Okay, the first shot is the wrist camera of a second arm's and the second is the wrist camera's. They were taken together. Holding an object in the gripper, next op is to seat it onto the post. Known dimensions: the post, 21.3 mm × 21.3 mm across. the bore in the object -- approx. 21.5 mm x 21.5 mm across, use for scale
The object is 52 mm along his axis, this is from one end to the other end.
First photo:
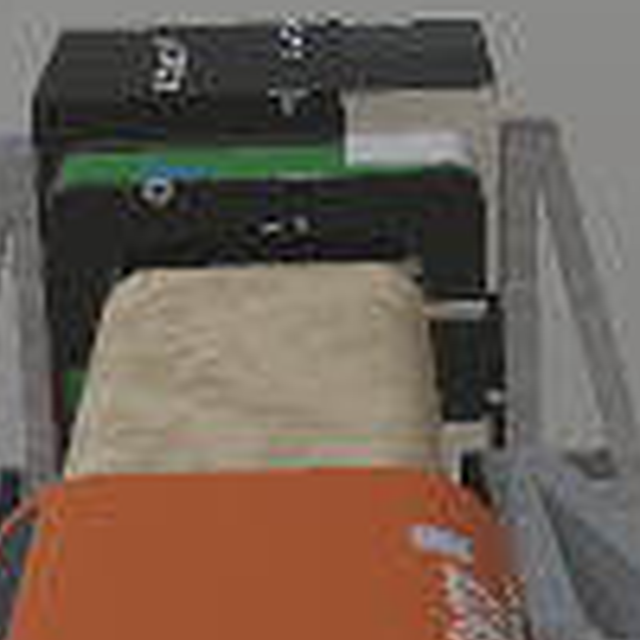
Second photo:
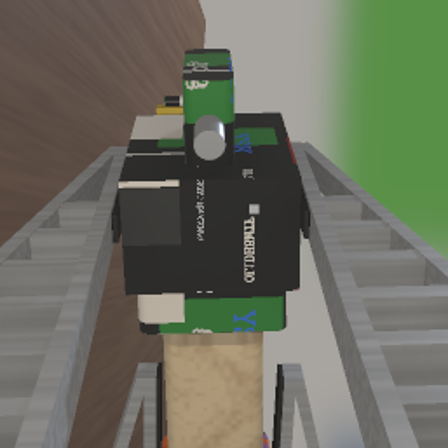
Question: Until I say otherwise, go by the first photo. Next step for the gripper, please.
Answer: It's lined up and straight, so slide it straight on.

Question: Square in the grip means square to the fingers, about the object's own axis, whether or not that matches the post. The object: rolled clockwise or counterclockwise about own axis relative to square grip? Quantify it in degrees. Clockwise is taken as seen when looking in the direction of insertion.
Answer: 0 degrees
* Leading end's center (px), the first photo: x=270, y=388
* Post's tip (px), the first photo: x=268, y=419
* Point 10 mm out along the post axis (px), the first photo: x=271, y=368
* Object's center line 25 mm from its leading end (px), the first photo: x=275, y=277
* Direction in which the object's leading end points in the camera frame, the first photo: [-0.04, 0.32, -0.95]
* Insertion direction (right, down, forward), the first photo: [-0.04, 0.32, -0.95]
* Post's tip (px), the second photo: x=213, y=314
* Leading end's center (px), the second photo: x=212, y=291
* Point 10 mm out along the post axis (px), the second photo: x=212, y=275
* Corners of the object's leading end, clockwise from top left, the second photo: x=149, y=257, x=273, y=254, x=288, y=331, x=138, y=336
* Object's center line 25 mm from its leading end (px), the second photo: x=210, y=187
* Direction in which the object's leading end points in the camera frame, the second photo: [0.01, 0.96, 0.29]
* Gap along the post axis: 6.0 mm
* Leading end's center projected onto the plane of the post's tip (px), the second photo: x=213, y=314
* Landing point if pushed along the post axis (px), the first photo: x=268, y=419

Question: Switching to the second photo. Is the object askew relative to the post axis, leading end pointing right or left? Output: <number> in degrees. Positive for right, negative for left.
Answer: 0

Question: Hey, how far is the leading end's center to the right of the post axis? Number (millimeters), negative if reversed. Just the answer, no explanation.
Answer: 0.0
